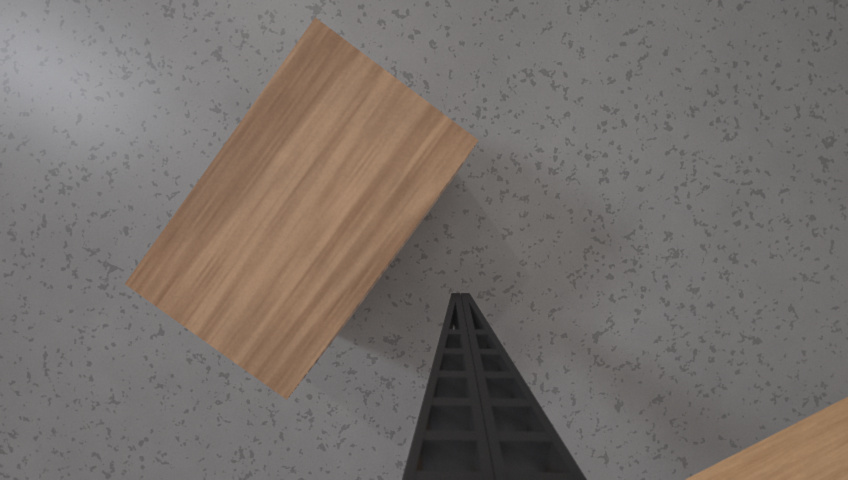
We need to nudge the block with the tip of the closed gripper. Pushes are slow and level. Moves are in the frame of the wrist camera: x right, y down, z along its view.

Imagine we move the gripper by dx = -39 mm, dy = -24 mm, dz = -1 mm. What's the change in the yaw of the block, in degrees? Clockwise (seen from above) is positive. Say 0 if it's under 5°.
0

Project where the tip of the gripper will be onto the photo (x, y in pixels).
(346, 235)

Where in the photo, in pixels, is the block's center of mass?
(328, 215)

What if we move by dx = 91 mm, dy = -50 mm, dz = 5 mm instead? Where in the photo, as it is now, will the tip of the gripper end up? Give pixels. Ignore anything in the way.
(708, 164)
